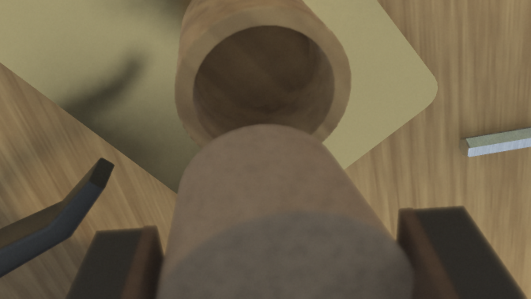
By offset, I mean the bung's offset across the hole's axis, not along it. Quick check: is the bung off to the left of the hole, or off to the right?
It's off to the left.

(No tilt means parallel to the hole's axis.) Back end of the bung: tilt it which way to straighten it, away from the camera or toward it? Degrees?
Away from the camera, 3°

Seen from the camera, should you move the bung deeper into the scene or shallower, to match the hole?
Shallower

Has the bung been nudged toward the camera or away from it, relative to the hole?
Away from it
